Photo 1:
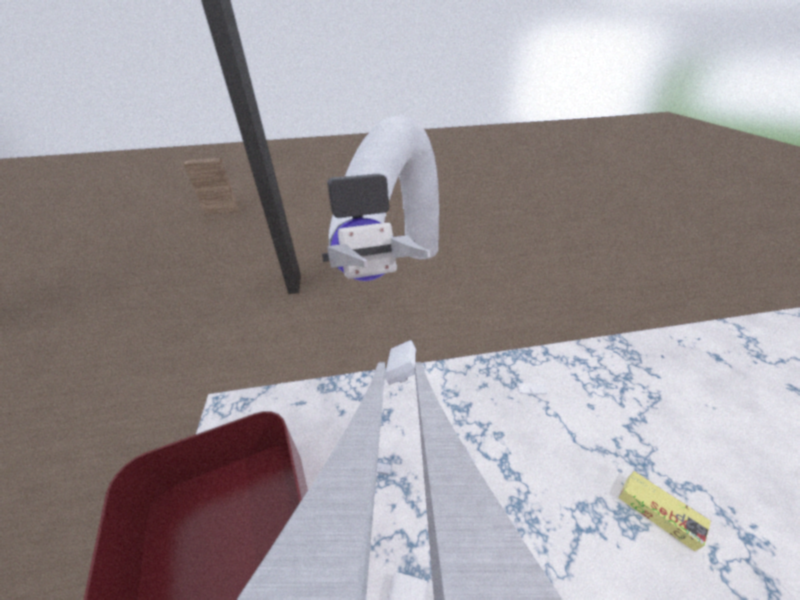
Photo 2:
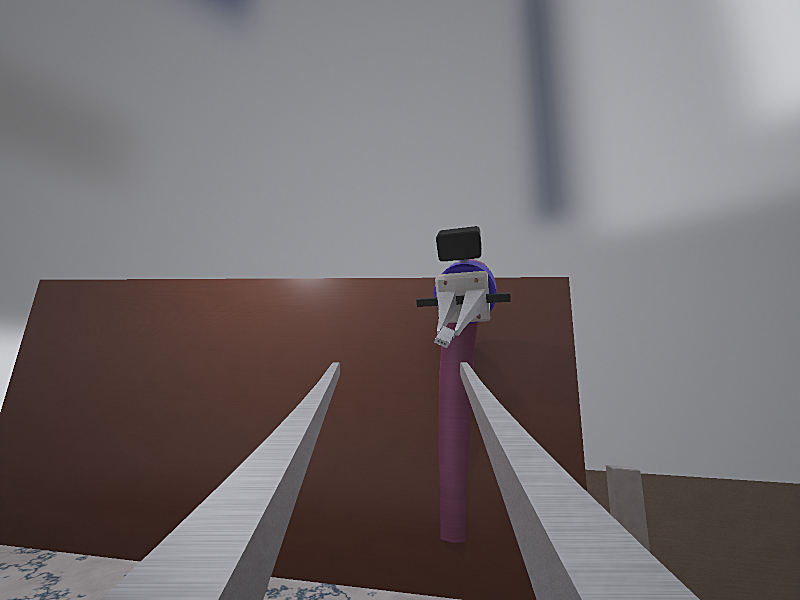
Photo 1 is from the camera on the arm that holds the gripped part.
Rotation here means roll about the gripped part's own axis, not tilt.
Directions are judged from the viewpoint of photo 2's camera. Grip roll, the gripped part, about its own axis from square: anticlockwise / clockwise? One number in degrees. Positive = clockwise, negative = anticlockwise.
26
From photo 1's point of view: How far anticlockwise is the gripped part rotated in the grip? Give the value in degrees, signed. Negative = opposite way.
26
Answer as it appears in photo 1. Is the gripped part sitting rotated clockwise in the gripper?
no
